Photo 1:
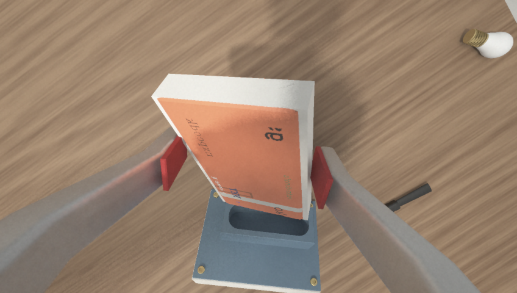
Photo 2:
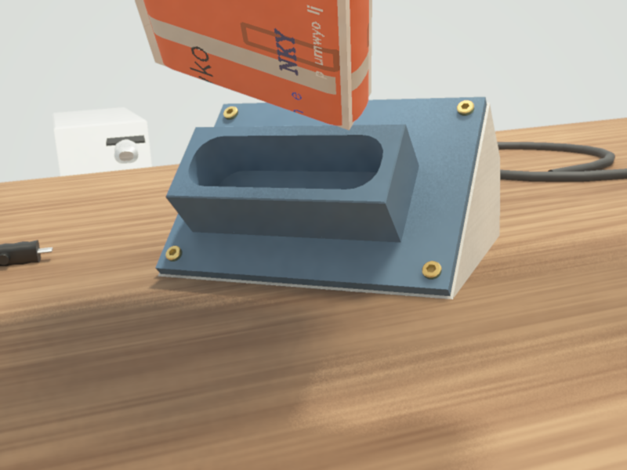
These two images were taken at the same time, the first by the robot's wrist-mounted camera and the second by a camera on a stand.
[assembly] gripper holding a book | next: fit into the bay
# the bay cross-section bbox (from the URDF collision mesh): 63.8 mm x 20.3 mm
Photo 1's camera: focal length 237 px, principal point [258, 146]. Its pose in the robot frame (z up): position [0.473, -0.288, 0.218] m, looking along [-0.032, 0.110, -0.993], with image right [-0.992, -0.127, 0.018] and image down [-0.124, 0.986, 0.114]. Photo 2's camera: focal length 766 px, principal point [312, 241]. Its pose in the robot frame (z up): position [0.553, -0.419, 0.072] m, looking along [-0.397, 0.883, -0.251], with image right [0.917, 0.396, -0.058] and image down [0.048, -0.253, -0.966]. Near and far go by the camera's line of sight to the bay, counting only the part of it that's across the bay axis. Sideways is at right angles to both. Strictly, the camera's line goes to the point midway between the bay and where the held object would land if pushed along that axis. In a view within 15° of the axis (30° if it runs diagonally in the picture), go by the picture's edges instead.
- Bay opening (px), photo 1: [269, 219]
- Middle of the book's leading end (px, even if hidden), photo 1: [265, 200]
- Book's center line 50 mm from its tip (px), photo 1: [250, 159]
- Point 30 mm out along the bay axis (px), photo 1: [275, 204]
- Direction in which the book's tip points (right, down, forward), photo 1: [0.16, 0.59, 0.79]
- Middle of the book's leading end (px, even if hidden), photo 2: [262, 77]
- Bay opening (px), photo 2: [281, 161]
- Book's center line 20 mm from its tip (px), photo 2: [252, 20]
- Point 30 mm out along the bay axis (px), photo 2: [243, 92]
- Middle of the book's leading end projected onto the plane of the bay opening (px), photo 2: [304, 161]
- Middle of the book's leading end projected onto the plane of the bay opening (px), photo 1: [259, 218]
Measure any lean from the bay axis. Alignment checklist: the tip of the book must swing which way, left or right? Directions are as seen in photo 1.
left
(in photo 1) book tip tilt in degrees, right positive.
15
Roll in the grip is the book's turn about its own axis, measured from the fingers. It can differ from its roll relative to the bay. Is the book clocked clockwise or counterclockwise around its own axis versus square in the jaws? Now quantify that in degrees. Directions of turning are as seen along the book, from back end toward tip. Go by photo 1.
Clockwise, 12°
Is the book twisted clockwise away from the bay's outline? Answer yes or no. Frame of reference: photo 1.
Yes
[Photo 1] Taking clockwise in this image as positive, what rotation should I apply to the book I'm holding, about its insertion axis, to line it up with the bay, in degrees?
-12°
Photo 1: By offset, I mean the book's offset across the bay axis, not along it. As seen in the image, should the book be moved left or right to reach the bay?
Right
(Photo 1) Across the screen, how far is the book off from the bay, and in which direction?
7.3 mm to the left
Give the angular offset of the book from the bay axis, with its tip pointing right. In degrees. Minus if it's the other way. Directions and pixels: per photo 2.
-12
